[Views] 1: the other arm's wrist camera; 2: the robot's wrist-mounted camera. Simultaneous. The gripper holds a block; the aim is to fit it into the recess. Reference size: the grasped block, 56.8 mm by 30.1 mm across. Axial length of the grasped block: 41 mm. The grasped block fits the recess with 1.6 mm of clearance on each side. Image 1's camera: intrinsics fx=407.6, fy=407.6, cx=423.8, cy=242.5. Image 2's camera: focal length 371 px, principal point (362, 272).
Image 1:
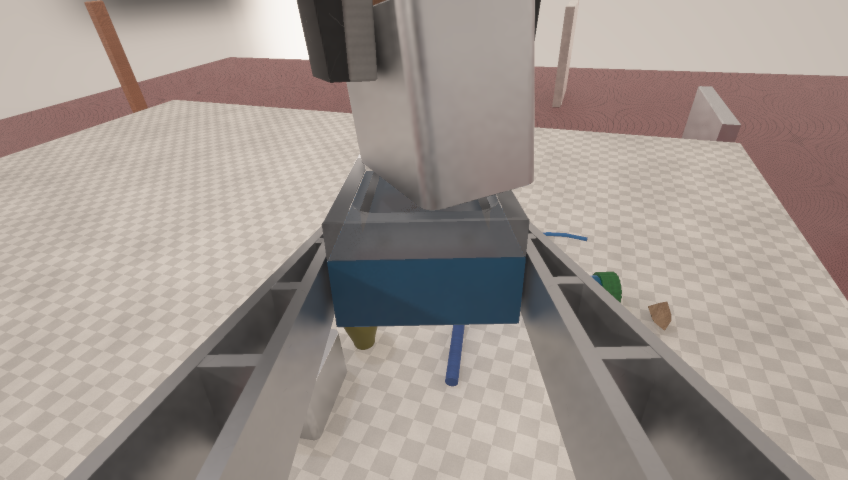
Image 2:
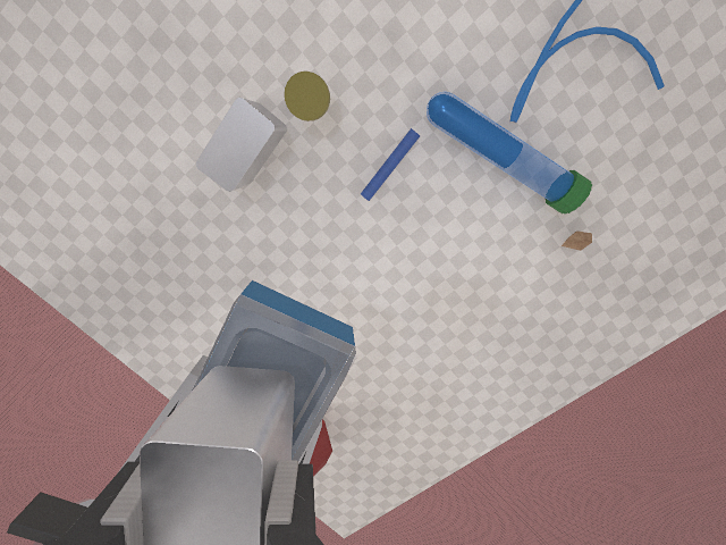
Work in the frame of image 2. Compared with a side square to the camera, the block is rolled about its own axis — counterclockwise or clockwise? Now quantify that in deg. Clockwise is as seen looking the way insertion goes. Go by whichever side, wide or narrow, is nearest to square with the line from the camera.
21° counterclockwise

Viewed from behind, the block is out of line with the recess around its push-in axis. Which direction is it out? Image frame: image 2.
Counterclockwise

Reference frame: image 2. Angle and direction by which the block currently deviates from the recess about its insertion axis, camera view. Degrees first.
23° counterclockwise

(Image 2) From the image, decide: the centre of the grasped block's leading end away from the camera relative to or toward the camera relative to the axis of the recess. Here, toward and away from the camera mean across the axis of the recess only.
Away

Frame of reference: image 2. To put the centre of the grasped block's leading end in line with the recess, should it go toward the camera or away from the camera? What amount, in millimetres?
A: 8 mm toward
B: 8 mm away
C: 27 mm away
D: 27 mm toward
A

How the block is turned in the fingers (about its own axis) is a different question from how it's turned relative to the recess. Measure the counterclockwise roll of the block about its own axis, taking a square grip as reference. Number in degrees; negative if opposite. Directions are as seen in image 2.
0

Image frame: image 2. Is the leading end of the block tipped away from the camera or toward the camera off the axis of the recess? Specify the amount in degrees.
1° away

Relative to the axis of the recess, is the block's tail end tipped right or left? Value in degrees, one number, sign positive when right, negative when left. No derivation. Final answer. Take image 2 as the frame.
-6

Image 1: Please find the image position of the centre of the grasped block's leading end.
(435, 169)

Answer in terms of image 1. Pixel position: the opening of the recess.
(424, 172)

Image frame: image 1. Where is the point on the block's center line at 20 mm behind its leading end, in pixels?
(427, 96)

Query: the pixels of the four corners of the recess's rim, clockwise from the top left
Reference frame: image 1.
(379, 149), (468, 147), (494, 207), (356, 210)

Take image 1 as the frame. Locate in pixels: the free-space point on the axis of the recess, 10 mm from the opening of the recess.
(423, 139)

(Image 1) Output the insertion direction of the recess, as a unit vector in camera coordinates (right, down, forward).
[0.02, 0.89, 0.45]

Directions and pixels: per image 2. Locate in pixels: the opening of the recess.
(253, 415)

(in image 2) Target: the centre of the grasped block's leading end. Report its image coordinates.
(250, 440)

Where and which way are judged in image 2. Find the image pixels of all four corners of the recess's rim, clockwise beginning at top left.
(244, 328), (331, 366), (261, 493), (178, 463)

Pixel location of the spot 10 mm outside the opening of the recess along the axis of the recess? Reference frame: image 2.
(247, 433)

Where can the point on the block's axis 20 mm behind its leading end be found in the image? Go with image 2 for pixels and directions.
(231, 481)

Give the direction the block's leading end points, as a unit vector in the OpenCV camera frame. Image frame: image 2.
[0.01, -0.20, 0.98]

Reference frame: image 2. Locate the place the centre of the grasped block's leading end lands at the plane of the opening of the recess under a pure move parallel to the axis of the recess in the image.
(252, 434)

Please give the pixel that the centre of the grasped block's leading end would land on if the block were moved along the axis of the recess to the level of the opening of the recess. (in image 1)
(435, 179)
